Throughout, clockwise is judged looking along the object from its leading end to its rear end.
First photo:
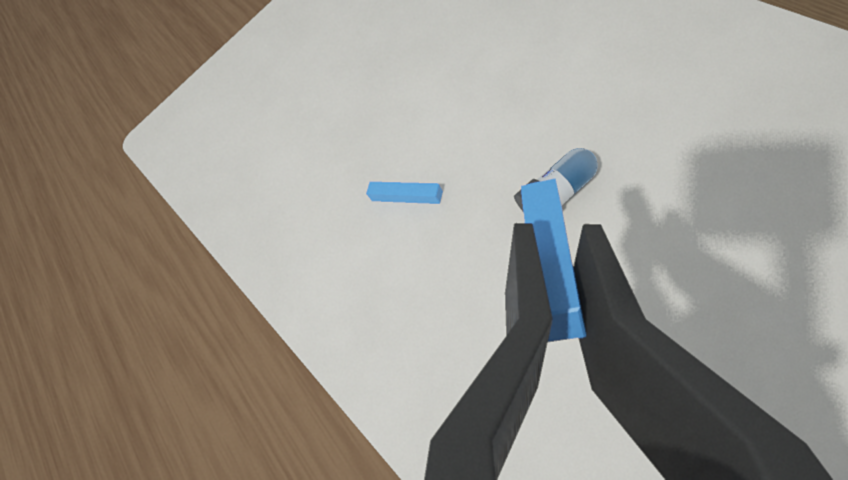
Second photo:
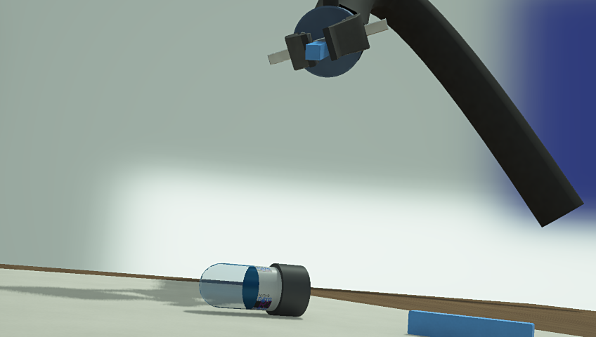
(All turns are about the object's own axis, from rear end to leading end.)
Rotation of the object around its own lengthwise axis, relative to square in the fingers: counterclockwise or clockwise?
clockwise
